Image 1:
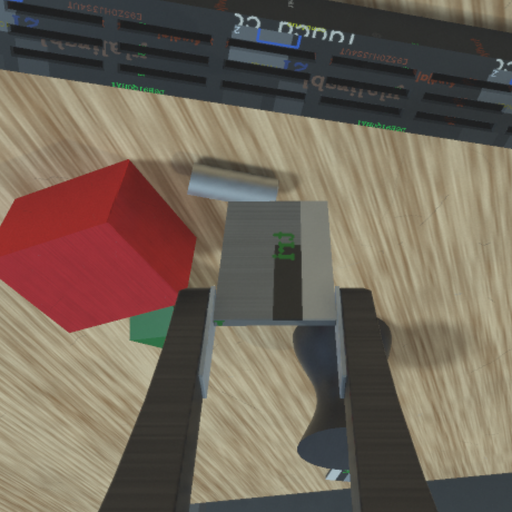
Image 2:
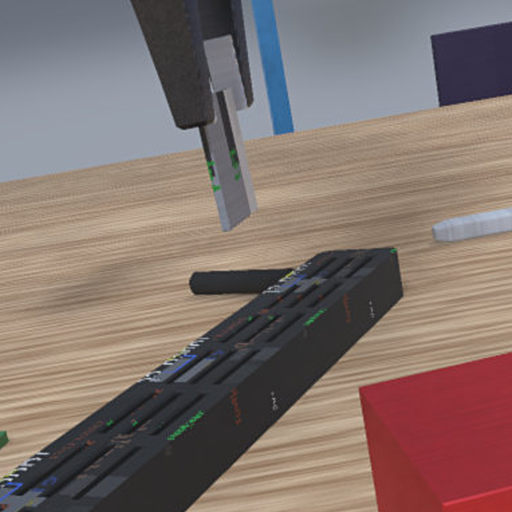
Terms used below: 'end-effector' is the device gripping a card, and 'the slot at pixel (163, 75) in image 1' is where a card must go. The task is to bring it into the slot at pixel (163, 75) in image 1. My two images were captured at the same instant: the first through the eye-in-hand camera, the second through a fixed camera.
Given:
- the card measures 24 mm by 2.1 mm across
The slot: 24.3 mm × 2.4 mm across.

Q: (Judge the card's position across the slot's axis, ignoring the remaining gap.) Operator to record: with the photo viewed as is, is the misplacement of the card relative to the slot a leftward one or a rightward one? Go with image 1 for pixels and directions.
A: Rightward

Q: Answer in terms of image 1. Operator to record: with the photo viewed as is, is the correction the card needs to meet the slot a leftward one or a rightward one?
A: Leftward

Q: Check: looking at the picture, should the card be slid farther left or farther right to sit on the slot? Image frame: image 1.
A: Farther left

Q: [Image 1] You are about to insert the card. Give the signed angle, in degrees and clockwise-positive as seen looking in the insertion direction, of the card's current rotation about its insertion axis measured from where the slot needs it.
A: -11°

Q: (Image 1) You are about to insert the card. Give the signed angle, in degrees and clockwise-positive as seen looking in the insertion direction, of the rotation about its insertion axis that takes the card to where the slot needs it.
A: +11°

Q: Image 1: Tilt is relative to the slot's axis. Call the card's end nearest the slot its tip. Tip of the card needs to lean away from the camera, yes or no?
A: No

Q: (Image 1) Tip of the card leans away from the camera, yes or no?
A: Yes

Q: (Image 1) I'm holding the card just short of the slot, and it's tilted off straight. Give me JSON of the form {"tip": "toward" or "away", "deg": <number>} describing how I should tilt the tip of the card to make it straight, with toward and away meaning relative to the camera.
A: {"tip": "toward", "deg": 3}

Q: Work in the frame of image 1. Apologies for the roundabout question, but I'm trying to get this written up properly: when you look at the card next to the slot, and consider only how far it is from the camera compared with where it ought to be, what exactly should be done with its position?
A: Move it closer to the camera

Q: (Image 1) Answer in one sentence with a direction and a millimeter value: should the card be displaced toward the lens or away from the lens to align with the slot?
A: It should be displaced 5 mm toward the lens.
